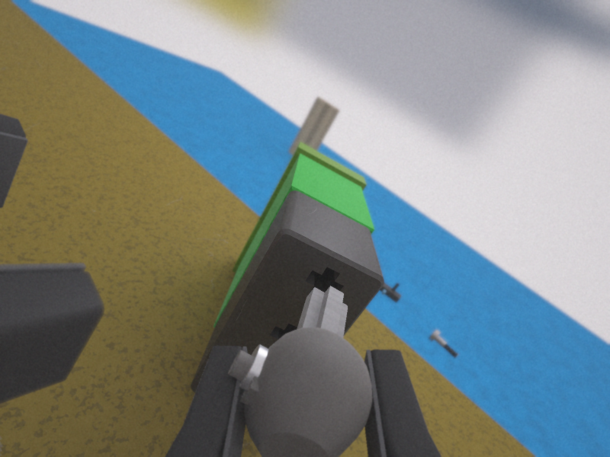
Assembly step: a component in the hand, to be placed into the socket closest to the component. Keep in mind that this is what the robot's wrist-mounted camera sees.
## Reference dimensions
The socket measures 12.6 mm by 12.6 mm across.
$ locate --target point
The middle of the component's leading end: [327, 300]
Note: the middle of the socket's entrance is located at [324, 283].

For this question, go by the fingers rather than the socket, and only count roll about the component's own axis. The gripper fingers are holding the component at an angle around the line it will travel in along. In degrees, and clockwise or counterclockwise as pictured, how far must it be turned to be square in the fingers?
27.5 degrees, counterclockwise
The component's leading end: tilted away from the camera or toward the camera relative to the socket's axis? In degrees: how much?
toward, 6.0°
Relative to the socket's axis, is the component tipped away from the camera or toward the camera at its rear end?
away
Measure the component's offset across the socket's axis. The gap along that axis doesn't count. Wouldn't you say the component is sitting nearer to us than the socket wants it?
Yes
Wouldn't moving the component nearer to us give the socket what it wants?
No
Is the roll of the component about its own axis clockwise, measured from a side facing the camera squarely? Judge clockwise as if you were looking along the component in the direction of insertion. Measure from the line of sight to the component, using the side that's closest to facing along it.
yes
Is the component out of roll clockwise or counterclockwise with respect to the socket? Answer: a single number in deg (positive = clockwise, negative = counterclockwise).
0.3
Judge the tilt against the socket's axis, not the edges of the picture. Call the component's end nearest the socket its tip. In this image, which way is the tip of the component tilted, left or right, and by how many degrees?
Right, 9.6 degrees
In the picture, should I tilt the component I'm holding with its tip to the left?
Yes
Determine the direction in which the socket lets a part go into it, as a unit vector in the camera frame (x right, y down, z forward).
[0.06, -0.42, 0.90]
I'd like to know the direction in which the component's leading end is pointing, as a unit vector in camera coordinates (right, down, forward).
[0.22, -0.51, 0.83]
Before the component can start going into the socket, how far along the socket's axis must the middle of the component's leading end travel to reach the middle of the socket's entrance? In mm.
12 mm
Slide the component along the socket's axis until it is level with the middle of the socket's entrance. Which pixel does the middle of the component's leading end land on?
[326, 278]
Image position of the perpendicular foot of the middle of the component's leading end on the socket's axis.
[324, 305]
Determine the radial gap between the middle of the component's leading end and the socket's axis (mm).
2 mm
